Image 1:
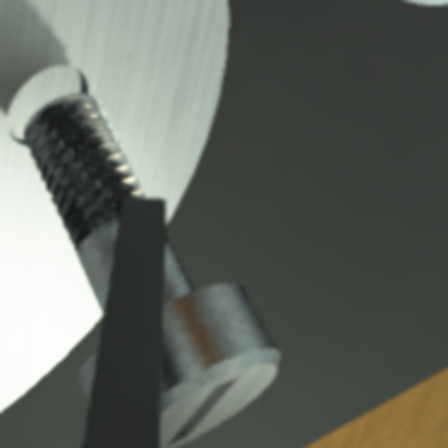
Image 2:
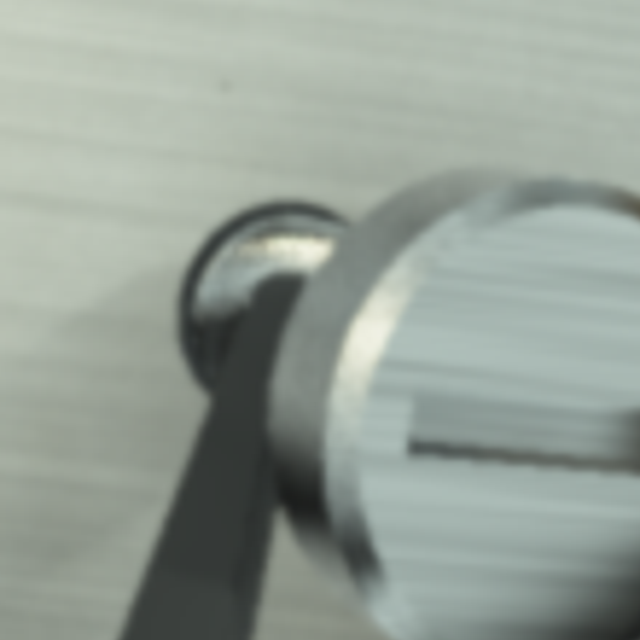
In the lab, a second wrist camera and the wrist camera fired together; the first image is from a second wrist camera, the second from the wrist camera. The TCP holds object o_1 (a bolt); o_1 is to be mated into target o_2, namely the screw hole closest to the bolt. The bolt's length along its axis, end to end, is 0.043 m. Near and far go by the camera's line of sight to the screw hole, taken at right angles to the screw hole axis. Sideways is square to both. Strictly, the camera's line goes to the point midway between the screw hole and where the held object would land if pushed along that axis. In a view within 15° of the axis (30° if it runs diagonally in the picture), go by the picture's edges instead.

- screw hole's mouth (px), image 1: [48, 106]
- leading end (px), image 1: [60, 118]
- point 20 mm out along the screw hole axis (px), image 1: [128, 187]
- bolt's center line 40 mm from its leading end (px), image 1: [188, 386]
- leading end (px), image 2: [282, 312]
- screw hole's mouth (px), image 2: [283, 311]
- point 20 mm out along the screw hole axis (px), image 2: [280, 315]
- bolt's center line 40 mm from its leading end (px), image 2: [537, 422]
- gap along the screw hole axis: 3 mm
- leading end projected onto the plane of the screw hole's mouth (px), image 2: [282, 311]
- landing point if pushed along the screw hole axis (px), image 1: [48, 106]

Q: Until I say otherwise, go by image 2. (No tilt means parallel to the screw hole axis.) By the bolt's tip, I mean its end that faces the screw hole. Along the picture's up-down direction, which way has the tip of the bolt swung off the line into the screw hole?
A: Upward

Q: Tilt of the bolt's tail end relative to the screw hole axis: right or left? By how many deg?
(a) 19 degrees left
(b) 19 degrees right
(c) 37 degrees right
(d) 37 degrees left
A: b

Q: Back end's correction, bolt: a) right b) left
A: b
